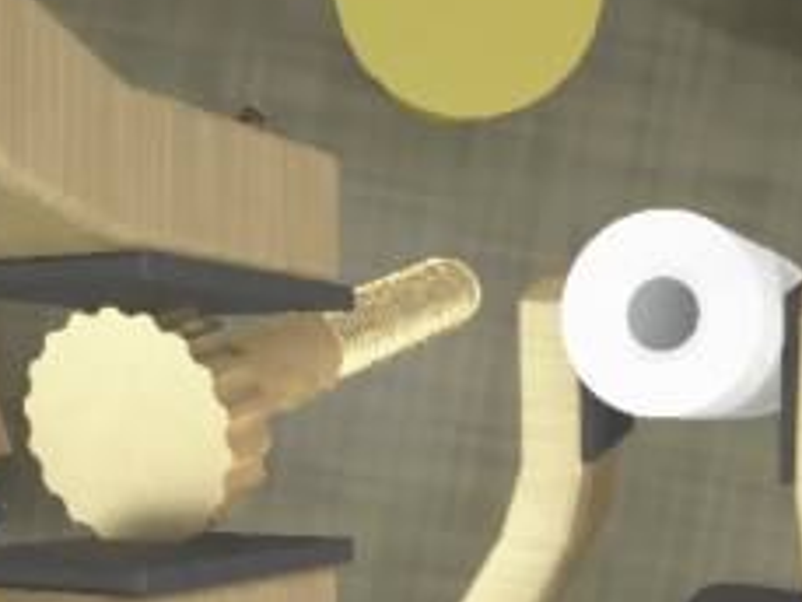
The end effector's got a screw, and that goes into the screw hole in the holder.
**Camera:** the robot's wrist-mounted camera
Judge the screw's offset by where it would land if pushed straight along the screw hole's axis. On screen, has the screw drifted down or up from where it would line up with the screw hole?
Down
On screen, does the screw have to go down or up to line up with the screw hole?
Up
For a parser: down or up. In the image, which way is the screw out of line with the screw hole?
down
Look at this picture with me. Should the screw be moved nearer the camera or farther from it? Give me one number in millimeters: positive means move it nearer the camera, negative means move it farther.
+7 mm
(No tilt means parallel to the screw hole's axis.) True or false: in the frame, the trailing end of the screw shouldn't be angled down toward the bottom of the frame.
True
